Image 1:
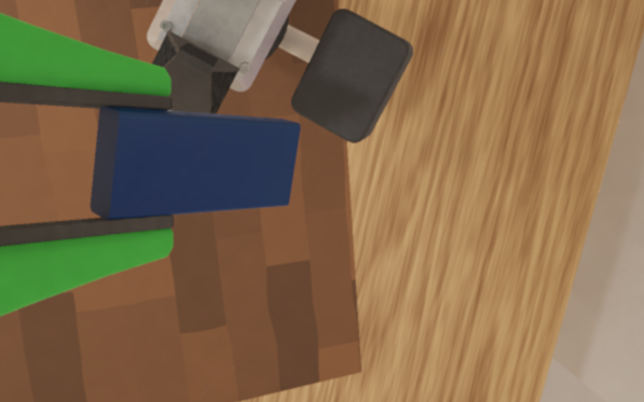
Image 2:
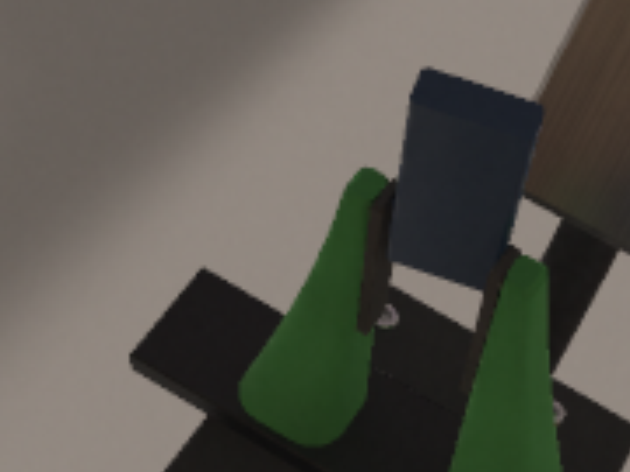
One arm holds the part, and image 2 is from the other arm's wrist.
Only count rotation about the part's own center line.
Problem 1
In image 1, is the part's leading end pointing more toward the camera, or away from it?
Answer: Away
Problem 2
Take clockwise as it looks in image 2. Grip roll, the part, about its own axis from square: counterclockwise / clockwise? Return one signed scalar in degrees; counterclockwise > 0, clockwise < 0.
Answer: +13
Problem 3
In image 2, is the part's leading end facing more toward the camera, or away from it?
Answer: Toward
